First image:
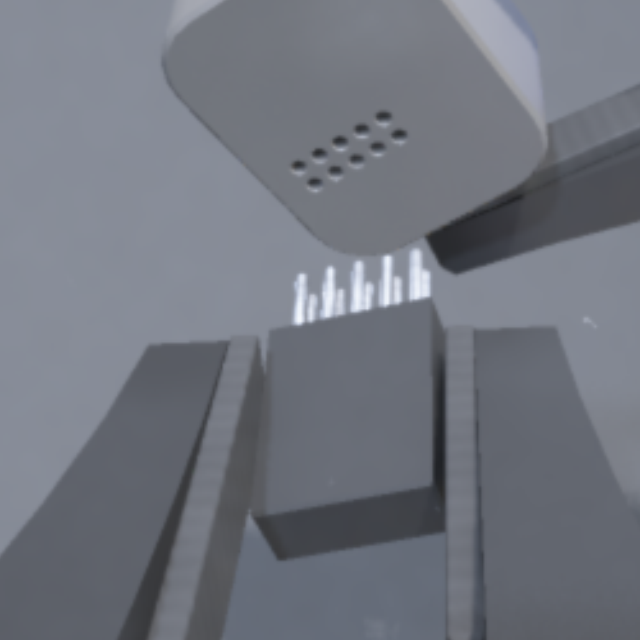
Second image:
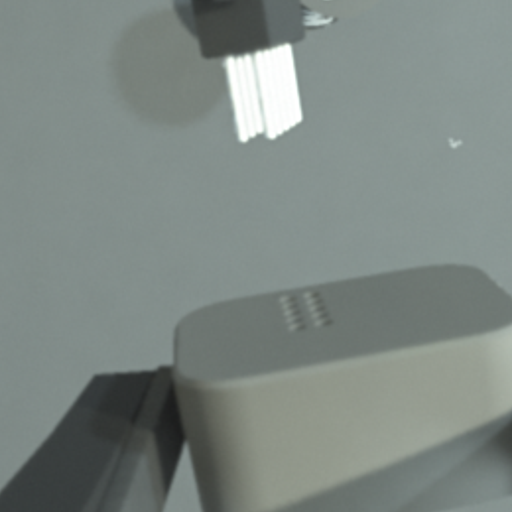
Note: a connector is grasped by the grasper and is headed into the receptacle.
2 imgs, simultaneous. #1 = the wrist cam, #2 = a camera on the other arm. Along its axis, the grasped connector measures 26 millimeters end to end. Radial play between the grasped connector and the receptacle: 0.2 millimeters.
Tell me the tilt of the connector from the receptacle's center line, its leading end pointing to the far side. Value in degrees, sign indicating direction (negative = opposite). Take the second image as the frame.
0.0
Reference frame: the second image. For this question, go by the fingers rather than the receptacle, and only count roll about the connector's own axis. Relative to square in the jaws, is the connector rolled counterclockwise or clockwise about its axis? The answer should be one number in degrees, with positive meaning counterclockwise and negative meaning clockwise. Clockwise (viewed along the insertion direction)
12.4
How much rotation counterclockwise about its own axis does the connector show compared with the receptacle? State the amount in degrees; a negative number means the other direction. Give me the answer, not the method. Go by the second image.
-18.8
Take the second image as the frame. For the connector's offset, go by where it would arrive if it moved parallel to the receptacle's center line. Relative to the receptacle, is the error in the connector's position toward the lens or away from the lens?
Toward the lens
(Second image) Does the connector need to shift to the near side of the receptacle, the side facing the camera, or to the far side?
far
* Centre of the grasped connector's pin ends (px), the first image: [363, 276]
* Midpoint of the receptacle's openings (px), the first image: [348, 152]
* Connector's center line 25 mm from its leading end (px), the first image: [353, 508]
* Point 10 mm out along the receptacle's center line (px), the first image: [344, 219]
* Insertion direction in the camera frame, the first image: [0.00, -0.71, 0.71]
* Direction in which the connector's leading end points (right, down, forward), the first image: [0.00, -0.71, 0.71]
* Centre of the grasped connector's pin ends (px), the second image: [270, 129]
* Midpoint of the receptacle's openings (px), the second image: [305, 310]
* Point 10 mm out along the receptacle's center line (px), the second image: [289, 213]
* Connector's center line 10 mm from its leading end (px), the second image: [252, 17]
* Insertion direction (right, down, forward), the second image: [0.12, 0.93, 0.34]
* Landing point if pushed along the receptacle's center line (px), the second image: [301, 316]
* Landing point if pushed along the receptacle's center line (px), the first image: [368, 146]
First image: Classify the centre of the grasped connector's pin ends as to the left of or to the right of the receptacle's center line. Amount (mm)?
Right, 2 mm
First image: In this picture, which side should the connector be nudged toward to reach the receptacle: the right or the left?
It should be nudged toward the left.
